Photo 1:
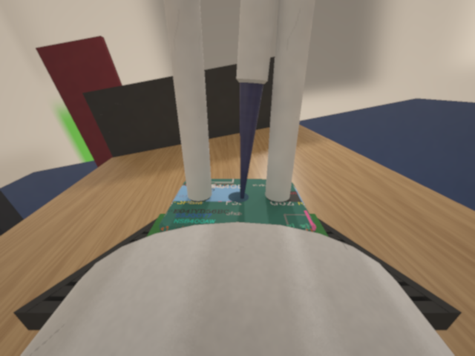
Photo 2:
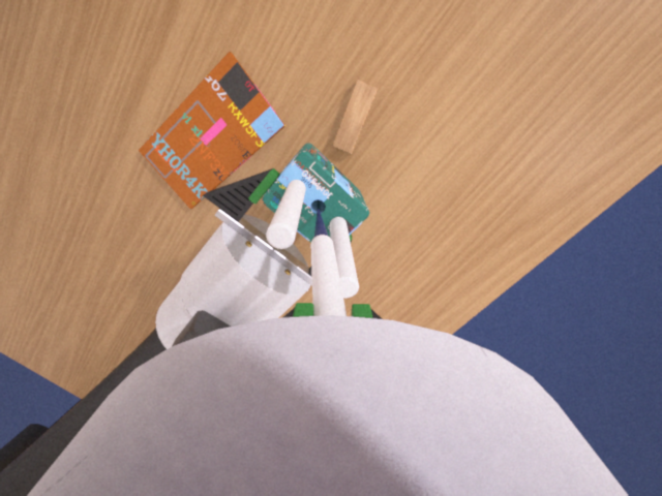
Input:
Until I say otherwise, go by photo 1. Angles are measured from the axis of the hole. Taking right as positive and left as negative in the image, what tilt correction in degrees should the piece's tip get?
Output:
3.5°

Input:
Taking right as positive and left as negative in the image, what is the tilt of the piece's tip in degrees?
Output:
-3.5°

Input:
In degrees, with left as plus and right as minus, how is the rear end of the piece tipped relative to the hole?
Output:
-3.5°

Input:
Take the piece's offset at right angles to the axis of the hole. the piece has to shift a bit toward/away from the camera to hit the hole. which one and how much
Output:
away, 2 mm

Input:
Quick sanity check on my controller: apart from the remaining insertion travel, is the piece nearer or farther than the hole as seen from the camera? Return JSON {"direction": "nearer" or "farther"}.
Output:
{"direction": "nearer"}

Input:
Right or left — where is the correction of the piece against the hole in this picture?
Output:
Left

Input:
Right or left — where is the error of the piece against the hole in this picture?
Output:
Right

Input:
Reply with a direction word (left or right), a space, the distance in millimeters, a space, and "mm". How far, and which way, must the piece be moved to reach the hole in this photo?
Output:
left 2 mm
